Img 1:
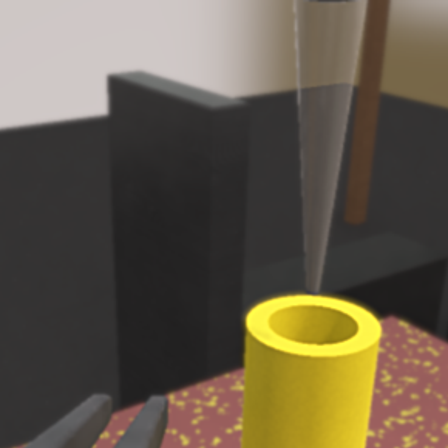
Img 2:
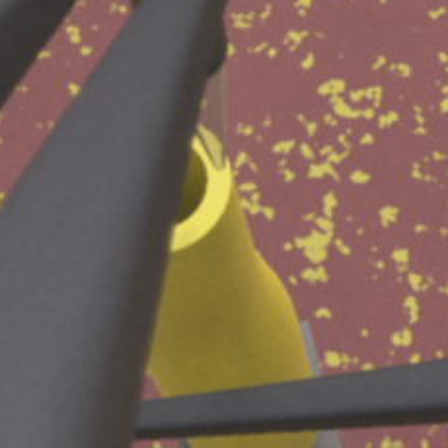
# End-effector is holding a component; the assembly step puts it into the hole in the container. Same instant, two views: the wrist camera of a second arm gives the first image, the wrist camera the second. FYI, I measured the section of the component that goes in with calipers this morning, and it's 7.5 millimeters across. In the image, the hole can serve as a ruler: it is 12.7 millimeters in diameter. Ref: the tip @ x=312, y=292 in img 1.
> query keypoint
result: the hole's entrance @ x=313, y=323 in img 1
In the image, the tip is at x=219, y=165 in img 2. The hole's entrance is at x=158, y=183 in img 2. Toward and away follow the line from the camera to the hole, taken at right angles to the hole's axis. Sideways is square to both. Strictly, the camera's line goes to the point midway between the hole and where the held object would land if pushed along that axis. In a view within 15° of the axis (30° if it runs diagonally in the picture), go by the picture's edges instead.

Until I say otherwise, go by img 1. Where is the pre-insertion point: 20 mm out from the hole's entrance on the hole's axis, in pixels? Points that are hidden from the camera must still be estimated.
x=325, y=182
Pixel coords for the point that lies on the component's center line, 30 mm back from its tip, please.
x=328, y=34
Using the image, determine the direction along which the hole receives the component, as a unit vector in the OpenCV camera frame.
[-0.02, 0.87, 0.50]
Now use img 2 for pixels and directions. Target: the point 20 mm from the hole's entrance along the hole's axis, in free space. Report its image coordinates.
x=133, y=119
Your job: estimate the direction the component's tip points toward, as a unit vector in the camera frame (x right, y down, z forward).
[0.05, 0.52, 0.86]
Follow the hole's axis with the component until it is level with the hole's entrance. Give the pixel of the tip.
x=228, y=191
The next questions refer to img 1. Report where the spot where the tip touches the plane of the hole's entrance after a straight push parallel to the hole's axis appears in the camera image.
x=307, y=354
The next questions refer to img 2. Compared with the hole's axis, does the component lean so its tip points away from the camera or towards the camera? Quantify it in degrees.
away, 2 degrees
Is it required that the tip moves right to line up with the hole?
no
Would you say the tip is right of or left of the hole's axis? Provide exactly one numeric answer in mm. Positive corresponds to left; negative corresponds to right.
-7.9
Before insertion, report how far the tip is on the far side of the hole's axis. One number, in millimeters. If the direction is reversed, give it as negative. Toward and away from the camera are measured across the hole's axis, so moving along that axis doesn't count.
-4.5
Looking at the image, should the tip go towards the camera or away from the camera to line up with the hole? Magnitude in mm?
away, 4.5 mm
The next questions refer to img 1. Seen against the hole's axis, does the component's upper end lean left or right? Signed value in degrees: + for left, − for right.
1
